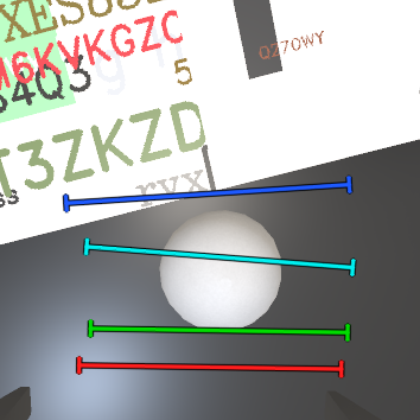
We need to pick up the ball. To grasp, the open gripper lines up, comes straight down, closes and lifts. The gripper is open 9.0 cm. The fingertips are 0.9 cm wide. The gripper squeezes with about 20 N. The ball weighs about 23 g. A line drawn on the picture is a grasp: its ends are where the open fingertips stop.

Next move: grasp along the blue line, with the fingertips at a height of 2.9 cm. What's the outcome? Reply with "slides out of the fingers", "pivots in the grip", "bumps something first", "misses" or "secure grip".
misses
